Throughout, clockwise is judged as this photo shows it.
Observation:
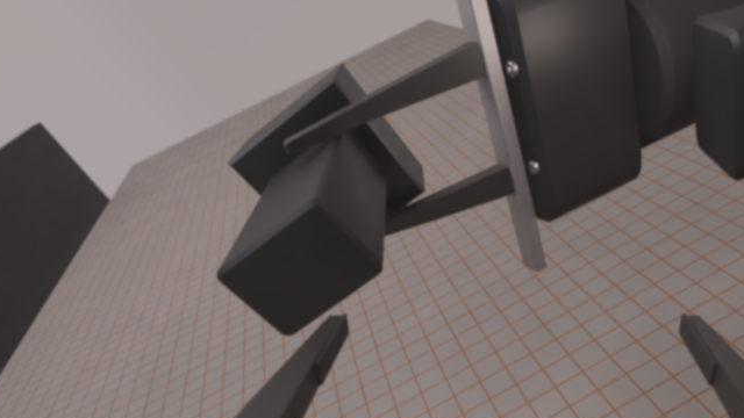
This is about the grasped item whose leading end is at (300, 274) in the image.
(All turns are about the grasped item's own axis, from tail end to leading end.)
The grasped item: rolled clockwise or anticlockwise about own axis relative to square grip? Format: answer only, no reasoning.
Anticlockwise
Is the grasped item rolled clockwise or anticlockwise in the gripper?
Anticlockwise
